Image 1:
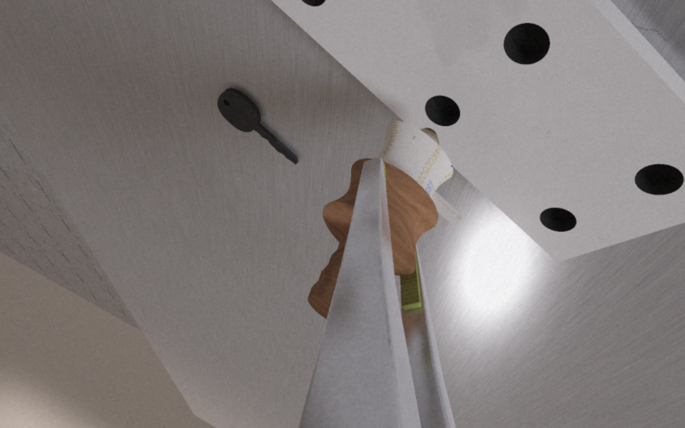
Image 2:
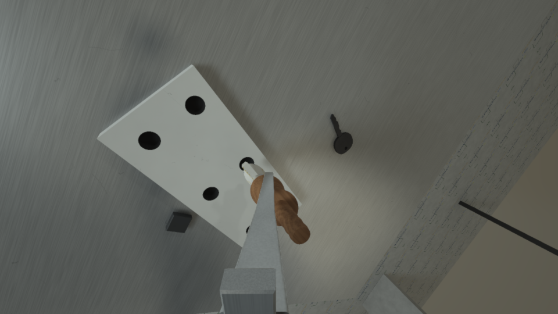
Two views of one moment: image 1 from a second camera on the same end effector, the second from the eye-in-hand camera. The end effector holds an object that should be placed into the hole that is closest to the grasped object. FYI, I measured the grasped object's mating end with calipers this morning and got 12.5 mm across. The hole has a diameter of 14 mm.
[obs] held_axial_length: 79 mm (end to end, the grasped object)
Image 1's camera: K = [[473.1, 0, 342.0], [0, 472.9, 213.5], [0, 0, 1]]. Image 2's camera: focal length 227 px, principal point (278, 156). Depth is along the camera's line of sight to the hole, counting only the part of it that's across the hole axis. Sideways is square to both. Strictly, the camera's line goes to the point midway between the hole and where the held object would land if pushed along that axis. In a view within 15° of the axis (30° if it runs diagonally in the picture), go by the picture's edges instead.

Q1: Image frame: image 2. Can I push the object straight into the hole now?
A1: Yes. It's lined up and straight, so push it straight in.
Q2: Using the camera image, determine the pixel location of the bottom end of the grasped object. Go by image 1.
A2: (428, 135)
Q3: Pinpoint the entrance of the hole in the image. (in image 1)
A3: (442, 111)
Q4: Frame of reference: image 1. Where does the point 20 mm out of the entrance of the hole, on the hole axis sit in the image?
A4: (424, 142)
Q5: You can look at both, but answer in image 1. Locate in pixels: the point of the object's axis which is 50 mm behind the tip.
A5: (372, 233)
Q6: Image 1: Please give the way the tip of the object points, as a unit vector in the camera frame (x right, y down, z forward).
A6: [0.44, -0.69, 0.57]
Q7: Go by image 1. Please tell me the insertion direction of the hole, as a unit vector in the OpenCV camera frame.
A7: [0.44, -0.69, 0.57]
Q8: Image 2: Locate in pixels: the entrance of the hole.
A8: (246, 164)
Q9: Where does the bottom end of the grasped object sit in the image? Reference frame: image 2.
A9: (252, 172)
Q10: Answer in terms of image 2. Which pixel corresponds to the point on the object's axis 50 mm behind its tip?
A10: (278, 206)
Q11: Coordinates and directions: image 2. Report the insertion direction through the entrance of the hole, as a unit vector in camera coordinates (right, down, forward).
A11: [-0.44, -0.40, 0.81]
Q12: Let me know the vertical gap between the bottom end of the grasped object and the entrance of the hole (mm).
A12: 16 mm
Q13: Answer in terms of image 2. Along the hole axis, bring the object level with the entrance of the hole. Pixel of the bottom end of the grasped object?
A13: (246, 164)
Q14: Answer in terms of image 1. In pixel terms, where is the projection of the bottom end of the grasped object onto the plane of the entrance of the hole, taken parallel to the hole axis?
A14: (442, 111)
